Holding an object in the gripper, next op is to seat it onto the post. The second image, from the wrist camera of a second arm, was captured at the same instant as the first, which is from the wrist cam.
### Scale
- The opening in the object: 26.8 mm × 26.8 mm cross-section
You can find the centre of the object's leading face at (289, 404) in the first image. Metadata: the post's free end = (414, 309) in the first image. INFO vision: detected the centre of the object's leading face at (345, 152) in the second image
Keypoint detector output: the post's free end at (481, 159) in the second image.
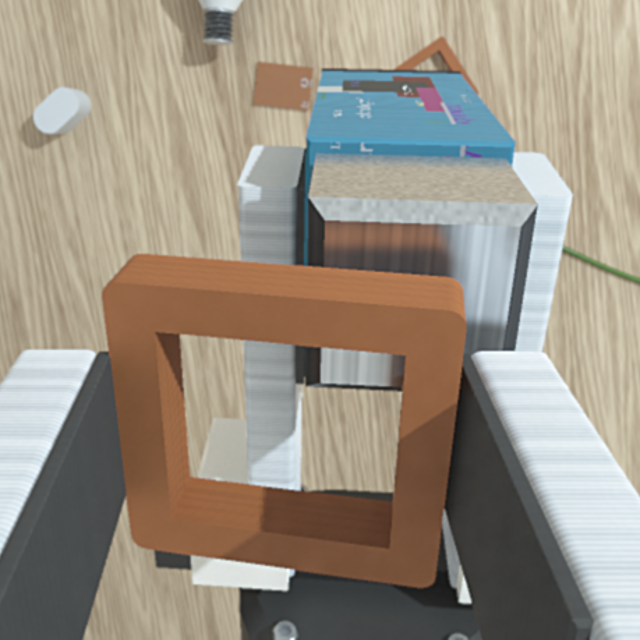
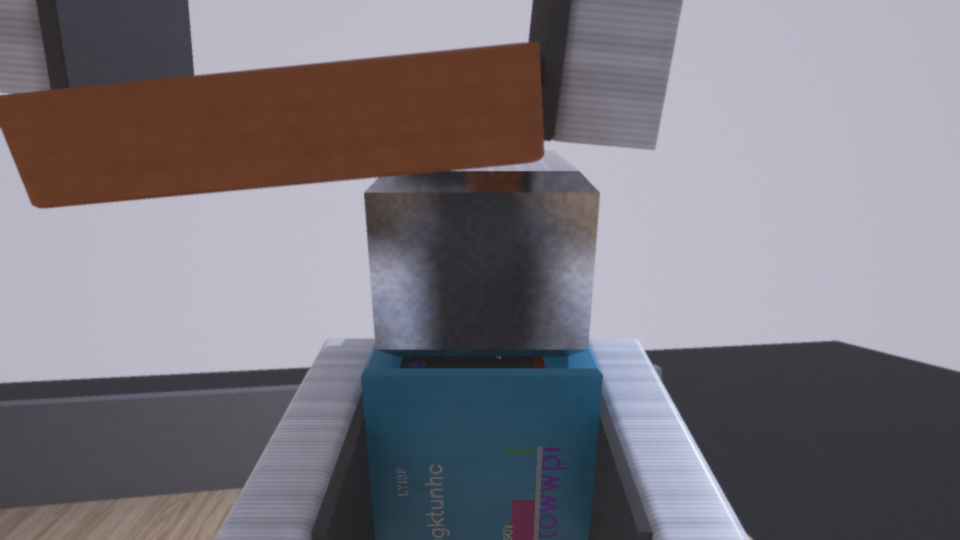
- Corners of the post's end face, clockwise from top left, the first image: (325, 220), (520, 226), (496, 391), (320, 382)
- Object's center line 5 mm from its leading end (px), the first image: (282, 429)
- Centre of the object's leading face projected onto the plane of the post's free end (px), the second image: (347, 173)
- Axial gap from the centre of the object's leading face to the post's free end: 2.2 mm
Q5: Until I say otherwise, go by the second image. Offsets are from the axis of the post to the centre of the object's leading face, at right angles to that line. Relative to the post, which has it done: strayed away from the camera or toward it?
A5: toward
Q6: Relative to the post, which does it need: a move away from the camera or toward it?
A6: away
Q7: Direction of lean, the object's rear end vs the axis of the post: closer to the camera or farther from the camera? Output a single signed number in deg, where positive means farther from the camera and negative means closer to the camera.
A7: -1
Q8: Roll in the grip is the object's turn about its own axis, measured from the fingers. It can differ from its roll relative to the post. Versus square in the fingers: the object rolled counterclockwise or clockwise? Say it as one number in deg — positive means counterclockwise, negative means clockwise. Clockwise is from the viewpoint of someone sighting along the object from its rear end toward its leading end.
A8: 0
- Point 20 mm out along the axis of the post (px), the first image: (431, 409)
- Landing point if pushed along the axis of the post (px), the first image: (291, 394)
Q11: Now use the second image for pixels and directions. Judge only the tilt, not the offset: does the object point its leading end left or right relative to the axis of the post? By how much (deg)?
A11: Right, 5 degrees
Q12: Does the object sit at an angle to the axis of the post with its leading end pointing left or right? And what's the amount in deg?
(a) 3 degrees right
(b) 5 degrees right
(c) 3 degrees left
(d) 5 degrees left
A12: b
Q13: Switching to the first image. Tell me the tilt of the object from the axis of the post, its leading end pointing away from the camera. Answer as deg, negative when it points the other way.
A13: -1
